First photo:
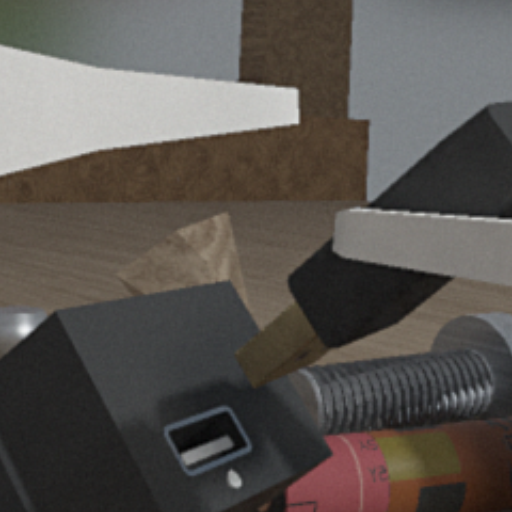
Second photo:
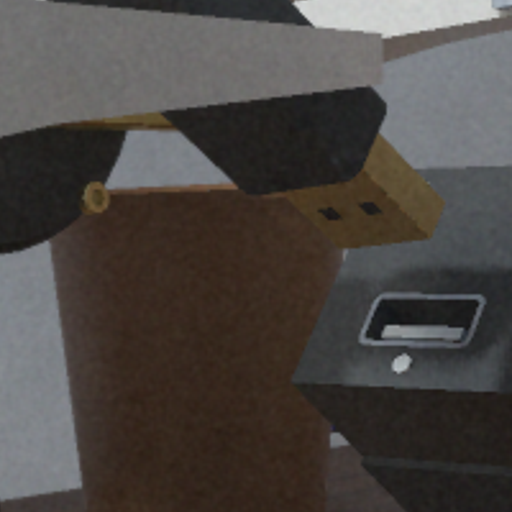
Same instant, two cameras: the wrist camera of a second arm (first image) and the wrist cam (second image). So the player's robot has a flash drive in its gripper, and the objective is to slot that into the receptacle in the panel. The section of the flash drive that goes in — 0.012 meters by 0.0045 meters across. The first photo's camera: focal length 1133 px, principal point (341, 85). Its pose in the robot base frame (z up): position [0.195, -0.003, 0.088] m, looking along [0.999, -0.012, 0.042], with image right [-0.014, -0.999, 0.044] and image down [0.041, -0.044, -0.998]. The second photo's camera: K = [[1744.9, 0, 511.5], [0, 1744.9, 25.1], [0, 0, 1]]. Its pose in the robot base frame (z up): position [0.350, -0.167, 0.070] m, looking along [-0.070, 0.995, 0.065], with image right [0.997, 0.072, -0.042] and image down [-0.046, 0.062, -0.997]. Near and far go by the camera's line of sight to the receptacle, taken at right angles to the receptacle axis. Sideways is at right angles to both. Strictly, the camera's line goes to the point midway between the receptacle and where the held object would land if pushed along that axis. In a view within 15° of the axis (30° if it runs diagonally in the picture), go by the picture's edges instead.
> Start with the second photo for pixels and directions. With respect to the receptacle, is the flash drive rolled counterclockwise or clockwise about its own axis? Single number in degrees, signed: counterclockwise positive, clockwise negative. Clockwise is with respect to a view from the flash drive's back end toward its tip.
0
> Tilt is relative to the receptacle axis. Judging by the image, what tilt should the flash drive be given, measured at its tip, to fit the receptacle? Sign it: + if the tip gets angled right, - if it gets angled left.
-5°
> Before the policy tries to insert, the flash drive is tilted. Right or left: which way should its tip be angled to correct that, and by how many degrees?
Left, 5 degrees
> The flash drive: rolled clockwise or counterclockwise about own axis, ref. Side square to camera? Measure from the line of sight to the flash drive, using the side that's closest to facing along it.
counterclockwise
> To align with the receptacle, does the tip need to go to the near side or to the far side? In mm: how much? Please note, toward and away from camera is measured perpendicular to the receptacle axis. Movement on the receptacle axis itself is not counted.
0.2 mm to the near side
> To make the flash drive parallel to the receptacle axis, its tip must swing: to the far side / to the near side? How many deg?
6 degrees to the far side
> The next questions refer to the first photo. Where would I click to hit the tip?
(274, 359)
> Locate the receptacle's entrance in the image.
(209, 439)
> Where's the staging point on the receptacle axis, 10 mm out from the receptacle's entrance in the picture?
(269, 393)
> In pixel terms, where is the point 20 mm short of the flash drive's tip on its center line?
(390, 262)
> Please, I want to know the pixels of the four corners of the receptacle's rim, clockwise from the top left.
(166, 431), (227, 409), (248, 446), (188, 472)
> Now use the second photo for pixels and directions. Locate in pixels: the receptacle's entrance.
(421, 320)
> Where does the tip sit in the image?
(393, 227)
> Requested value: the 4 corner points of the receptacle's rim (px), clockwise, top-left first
(380, 298), (481, 300), (465, 343), (362, 339)
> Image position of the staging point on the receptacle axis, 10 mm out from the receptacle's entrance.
(373, 262)
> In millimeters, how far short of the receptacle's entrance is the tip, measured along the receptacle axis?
11.6 mm
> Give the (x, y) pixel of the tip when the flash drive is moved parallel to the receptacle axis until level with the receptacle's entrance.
(448, 295)
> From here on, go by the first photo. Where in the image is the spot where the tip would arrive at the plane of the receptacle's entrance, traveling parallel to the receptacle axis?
(206, 412)
